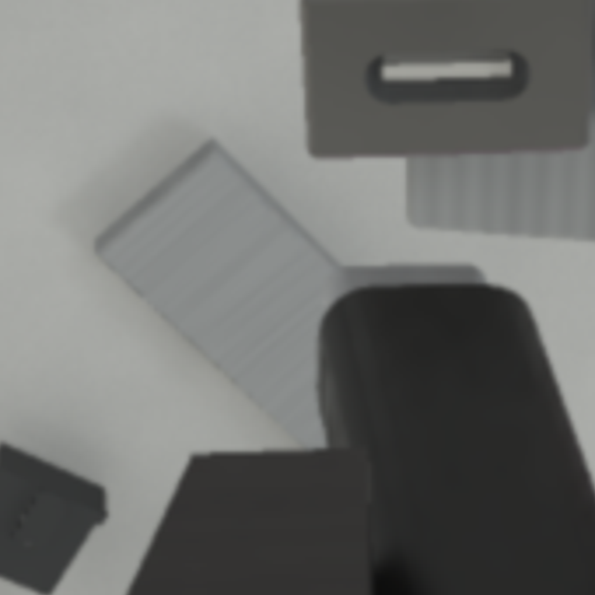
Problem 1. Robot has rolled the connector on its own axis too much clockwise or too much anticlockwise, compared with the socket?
clockwise
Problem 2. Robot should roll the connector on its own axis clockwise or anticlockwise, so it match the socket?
anticlockwise
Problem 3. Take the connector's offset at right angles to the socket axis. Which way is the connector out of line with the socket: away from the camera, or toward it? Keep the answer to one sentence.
It is out of line away from the camera.
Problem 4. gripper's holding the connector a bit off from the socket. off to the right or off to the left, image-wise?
to the left
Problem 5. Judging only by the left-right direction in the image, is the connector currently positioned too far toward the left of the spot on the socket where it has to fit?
Yes
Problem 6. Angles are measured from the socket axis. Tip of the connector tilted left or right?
Left
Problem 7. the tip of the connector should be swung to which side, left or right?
right
